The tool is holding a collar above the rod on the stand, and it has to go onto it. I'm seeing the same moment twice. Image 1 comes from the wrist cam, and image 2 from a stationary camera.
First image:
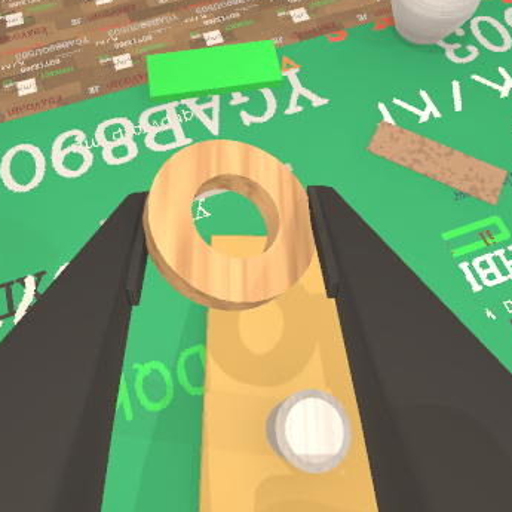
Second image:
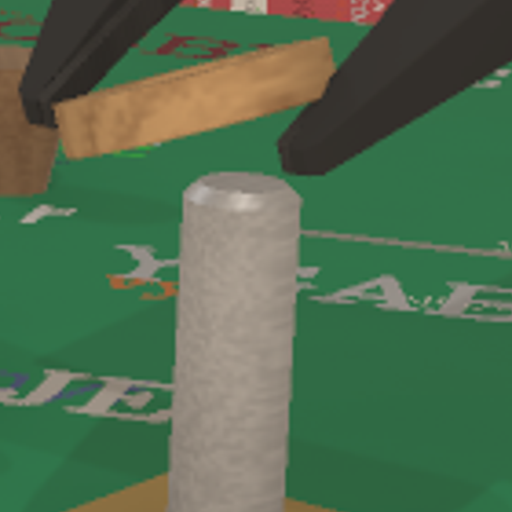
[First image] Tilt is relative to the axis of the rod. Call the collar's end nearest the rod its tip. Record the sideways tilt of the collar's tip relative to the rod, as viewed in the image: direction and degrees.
Left, 19.4°

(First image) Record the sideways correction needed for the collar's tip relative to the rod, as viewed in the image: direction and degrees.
Right, 19.4°

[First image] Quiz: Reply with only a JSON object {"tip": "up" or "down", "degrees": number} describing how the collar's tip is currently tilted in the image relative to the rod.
{"tip": "down", "degrees": 1.5}

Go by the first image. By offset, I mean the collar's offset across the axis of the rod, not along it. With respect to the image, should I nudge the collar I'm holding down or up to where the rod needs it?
down

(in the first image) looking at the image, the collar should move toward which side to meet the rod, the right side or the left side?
the right side

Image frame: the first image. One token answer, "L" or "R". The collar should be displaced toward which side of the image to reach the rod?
R
